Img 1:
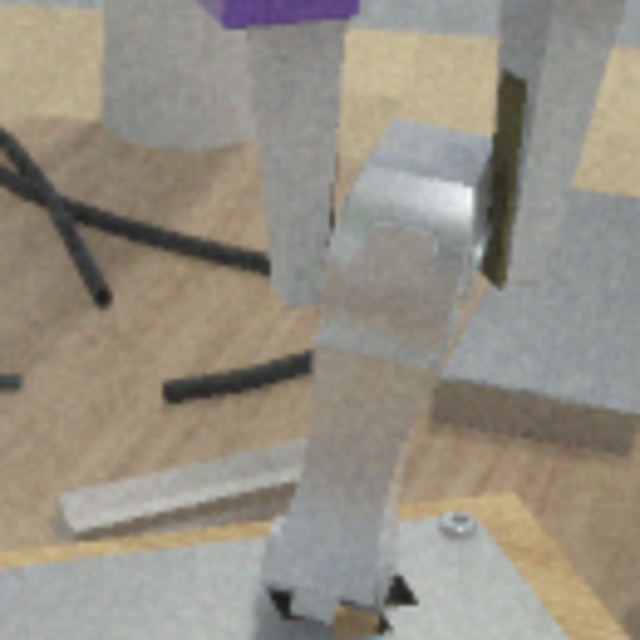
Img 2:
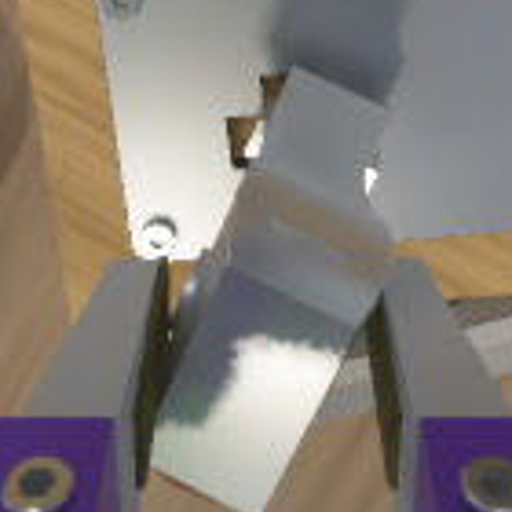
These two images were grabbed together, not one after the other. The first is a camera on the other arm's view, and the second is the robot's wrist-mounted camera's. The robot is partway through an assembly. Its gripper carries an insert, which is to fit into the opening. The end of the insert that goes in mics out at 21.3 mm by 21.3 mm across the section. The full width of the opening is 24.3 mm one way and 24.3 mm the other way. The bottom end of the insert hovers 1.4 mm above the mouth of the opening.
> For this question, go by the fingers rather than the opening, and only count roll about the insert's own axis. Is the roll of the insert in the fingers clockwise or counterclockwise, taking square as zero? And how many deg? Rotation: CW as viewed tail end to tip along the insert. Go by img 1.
22.8° clockwise

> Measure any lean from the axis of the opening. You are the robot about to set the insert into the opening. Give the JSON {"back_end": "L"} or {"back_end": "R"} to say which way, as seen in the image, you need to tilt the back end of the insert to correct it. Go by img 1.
{"back_end": "L"}

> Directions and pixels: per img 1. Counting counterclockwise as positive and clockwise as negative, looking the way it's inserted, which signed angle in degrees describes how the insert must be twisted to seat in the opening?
30.0°

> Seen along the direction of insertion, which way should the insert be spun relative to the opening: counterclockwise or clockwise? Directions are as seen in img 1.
It should be spun counterclockwise.

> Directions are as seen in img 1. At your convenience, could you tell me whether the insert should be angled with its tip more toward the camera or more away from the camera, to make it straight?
Away

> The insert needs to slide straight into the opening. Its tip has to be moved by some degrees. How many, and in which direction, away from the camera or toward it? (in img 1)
4.8 degrees, away from the camera.

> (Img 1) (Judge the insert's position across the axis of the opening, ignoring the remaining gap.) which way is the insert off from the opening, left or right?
left

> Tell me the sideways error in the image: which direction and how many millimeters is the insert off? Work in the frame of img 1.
Left, 3.6 mm
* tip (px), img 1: (322, 591)
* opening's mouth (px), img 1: (342, 596)
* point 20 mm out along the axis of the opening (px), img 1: (359, 486)
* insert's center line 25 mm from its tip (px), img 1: (358, 446)
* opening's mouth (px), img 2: (295, 137)
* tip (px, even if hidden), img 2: (316, 139)
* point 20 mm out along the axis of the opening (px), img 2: (292, 184)
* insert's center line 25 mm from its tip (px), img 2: (297, 208)
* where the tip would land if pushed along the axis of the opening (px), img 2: (316, 137)
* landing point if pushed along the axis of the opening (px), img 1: (321, 598)
